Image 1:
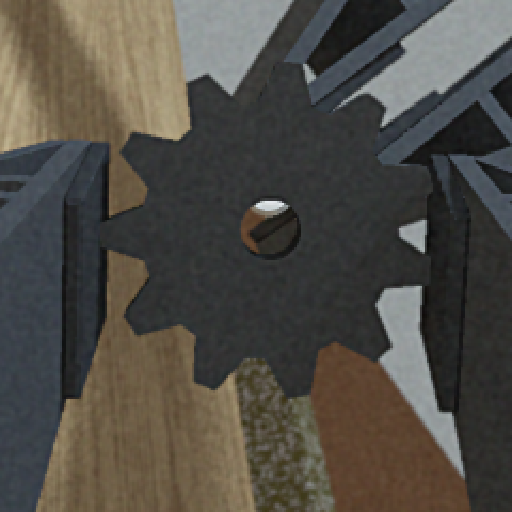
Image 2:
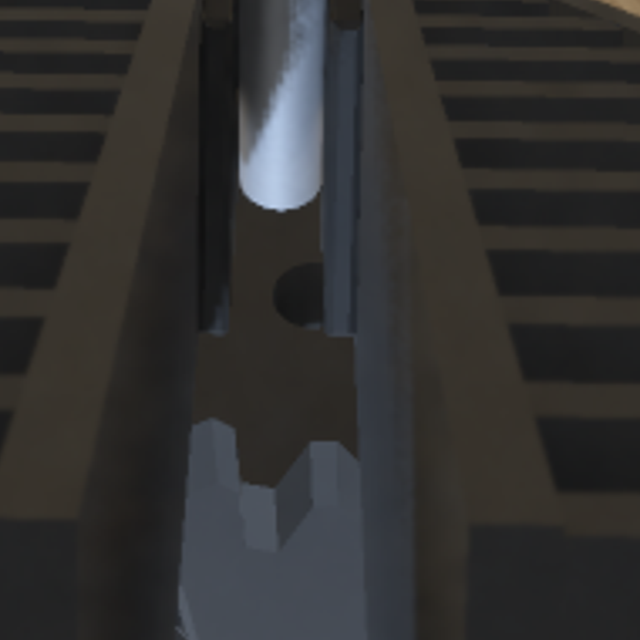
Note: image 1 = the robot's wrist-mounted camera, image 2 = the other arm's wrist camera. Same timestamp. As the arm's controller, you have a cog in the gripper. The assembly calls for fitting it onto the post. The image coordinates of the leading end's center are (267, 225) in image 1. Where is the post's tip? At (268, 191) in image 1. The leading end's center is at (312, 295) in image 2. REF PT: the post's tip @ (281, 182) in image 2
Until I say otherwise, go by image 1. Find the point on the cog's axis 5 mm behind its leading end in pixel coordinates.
(269, 228)
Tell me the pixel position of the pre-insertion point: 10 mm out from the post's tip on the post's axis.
(268, 194)
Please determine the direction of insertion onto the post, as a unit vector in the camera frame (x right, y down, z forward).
[-0.02, 0.01, 1.00]
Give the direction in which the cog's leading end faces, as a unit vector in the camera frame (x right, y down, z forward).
[-0.06, 0.00, 1.00]
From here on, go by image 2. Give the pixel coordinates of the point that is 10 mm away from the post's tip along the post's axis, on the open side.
(280, 279)
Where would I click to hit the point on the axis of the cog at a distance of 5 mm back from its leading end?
(314, 340)
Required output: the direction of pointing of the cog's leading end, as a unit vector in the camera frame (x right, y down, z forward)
[-0.02, -0.72, -0.69]
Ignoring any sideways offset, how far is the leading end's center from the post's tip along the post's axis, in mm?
14.1 mm
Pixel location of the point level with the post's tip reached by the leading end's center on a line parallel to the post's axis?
(316, 160)
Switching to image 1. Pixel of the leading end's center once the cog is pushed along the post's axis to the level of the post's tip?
(267, 219)
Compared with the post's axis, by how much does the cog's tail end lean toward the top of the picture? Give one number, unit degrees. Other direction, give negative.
-1
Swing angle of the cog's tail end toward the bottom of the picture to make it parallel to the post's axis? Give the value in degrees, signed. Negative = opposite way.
-1
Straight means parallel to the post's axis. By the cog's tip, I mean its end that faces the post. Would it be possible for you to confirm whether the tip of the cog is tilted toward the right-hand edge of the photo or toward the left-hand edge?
It is tilted toward the left-hand edge.
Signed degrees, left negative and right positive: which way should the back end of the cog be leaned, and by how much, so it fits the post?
-2°
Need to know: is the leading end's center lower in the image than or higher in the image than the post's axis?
lower
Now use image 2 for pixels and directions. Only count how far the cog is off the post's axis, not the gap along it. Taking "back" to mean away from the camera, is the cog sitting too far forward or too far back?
too far back
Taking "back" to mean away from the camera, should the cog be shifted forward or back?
forward
